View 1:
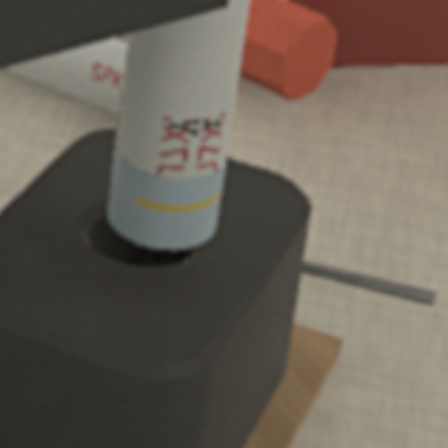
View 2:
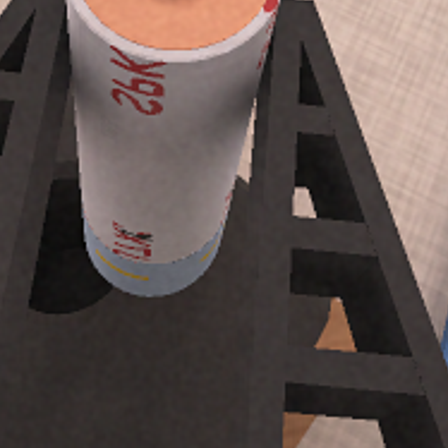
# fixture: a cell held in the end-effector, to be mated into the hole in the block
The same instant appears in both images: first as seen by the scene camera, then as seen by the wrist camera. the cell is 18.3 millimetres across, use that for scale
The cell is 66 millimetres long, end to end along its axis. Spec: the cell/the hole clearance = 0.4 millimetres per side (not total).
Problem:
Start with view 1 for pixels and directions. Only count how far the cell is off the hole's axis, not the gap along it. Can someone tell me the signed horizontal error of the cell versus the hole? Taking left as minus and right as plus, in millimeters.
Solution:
+3 mm
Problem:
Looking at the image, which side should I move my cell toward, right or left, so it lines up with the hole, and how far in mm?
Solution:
Left, 3 mm
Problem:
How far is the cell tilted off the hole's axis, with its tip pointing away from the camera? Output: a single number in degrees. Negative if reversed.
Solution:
0
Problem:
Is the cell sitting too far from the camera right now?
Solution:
No
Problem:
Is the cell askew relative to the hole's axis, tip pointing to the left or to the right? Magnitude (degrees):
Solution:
1° left
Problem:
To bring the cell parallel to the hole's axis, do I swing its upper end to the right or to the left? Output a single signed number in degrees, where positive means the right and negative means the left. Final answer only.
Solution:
-1
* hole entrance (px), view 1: (142, 229)
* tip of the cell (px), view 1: (161, 219)
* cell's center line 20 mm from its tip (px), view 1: (175, 115)
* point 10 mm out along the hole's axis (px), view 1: (147, 182)
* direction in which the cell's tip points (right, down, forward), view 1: [-0.08, 0.91, 0.41]
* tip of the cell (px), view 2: (153, 226)
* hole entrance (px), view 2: (63, 239)
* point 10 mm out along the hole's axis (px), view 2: (59, 216)
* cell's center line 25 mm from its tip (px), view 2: (159, 152)
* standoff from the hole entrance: 10 mm
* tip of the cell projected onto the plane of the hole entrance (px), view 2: (151, 249)
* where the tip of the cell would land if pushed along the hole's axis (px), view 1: (155, 271)
